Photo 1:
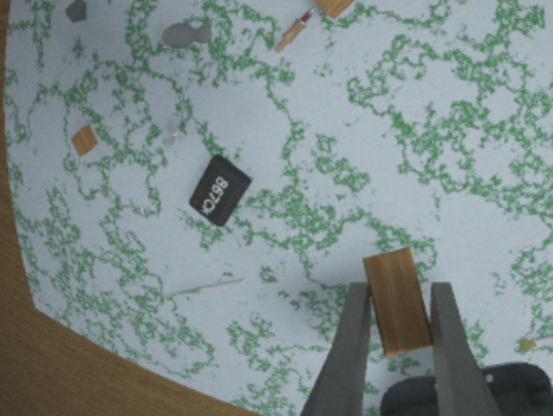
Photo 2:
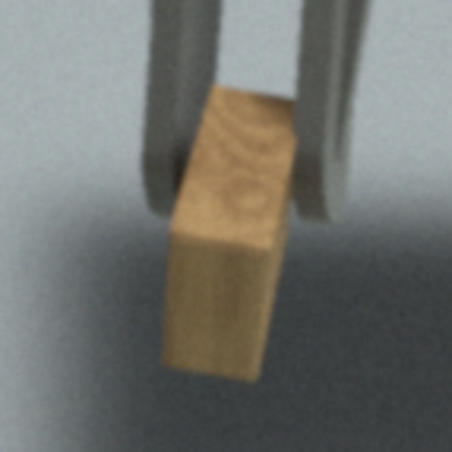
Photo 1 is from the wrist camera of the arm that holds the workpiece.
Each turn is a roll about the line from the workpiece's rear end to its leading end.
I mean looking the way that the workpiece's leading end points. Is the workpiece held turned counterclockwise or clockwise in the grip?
counterclockwise
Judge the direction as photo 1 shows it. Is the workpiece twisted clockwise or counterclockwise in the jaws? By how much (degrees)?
counterclockwise, 13.4°
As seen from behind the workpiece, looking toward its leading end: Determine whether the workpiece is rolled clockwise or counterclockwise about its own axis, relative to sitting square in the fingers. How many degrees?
counterclockwise, 13.4°
